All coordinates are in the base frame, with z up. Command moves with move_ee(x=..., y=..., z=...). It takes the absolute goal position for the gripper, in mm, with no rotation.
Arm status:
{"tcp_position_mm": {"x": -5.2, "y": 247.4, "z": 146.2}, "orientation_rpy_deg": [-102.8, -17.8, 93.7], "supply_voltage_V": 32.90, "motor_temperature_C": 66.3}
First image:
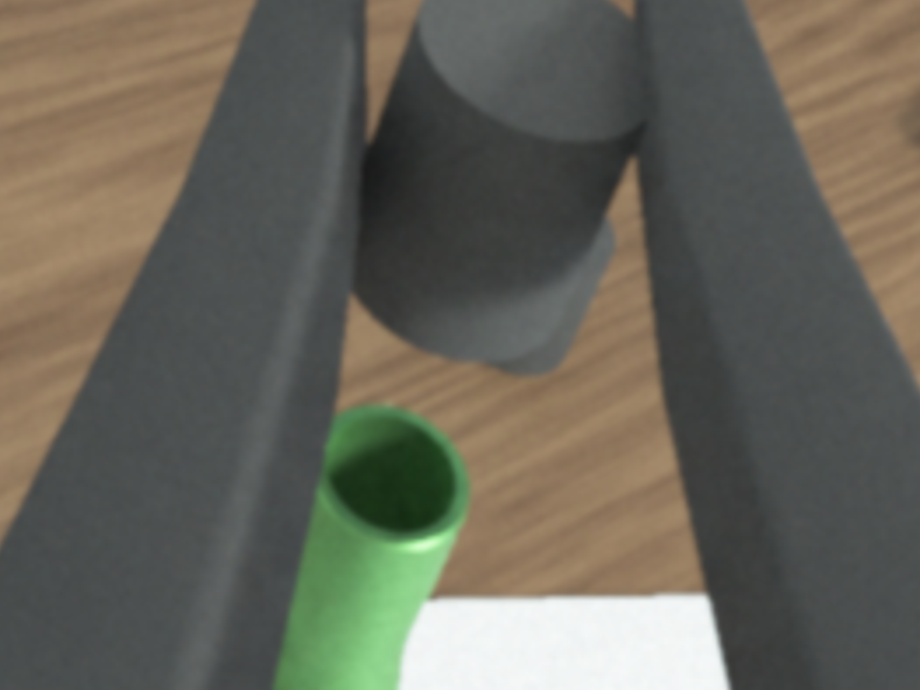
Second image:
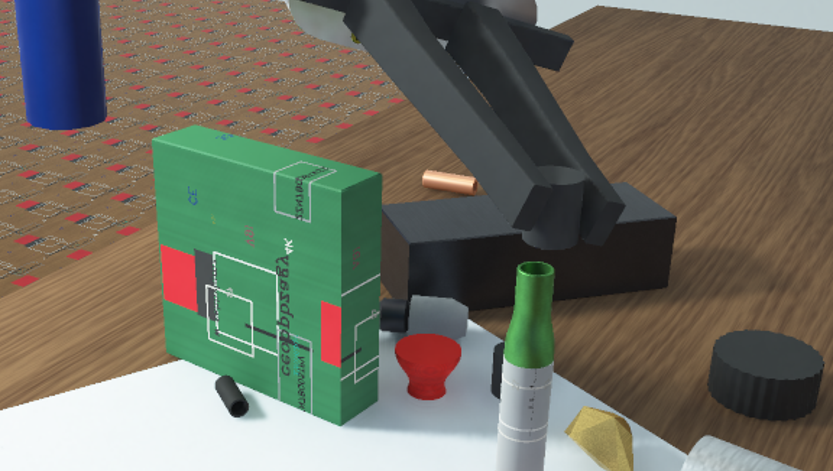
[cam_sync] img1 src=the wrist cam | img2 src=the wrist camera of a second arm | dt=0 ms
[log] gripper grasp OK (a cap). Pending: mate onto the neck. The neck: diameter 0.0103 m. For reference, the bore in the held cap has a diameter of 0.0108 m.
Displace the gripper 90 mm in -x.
move_ee(x=-95.2, y=247.4, z=146.2)
